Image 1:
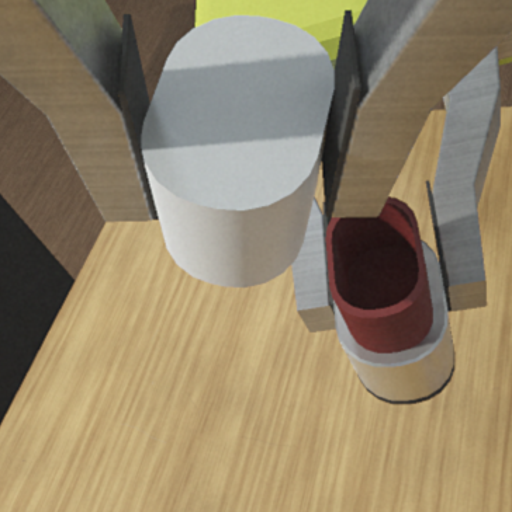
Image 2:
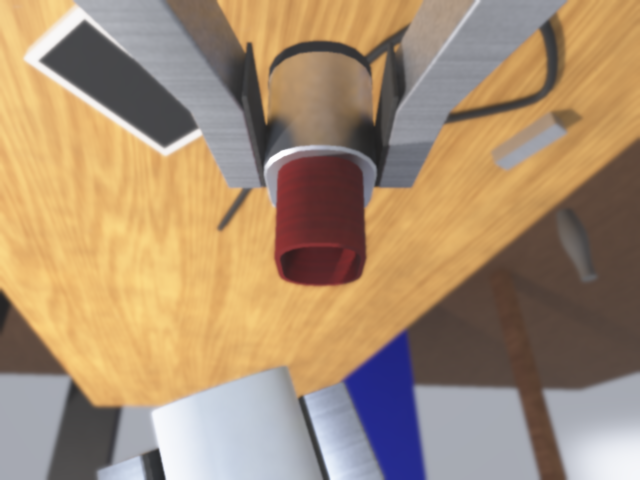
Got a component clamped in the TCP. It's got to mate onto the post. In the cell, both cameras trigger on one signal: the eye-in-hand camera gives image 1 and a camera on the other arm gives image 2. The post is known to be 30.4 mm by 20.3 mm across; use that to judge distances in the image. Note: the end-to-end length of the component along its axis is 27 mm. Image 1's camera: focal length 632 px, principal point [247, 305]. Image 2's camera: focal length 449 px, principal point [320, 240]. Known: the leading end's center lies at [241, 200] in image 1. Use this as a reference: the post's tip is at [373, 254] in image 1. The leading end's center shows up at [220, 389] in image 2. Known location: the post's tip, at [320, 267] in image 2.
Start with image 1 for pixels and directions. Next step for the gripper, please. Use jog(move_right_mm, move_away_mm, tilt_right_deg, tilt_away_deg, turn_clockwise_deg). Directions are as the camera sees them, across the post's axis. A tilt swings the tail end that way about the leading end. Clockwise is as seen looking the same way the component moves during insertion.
jog(19.5, -6.7, -17, 10, -15)
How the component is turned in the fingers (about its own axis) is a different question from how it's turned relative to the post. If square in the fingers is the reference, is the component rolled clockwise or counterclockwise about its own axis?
clockwise
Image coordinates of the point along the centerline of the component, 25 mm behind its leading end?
[240, 114]
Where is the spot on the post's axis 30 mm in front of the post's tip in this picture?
[345, 169]
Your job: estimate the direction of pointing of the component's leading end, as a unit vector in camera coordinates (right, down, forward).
[0.00, 0.38, 0.92]
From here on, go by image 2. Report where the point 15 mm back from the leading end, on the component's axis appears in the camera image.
[240, 465]
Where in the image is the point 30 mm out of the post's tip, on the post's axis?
[320, 406]
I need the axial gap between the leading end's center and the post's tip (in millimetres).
26.9 mm
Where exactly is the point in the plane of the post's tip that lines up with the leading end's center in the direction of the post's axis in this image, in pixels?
[230, 266]
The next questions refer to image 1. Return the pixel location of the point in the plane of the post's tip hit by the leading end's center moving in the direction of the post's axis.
[282, 268]
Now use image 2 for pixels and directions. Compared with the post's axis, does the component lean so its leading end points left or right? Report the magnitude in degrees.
left, 19°
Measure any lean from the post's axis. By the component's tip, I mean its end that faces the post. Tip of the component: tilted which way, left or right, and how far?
19° to the left
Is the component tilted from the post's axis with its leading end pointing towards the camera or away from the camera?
towards
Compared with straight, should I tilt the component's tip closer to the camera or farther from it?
Farther from the camera.
